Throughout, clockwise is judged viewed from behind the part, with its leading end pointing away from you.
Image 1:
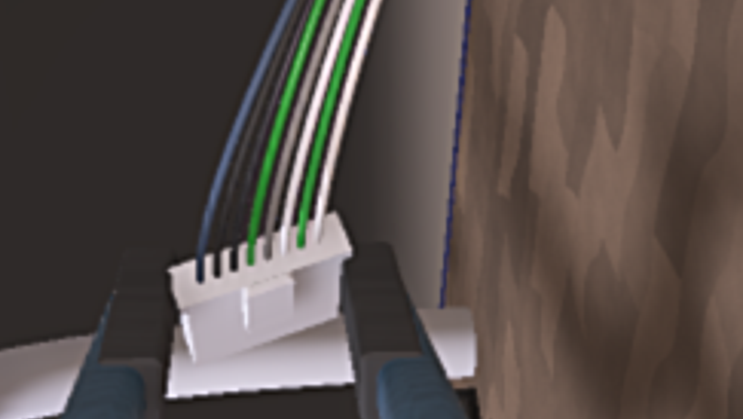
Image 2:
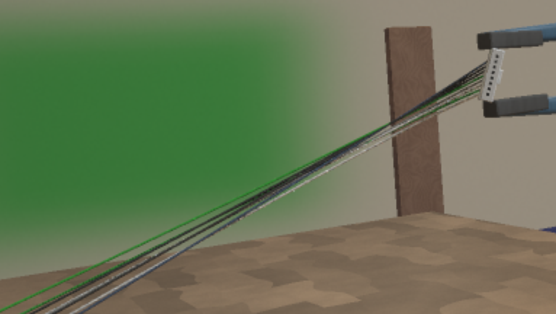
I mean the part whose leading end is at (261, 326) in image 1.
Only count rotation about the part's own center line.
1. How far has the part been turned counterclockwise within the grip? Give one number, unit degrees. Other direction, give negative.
+19
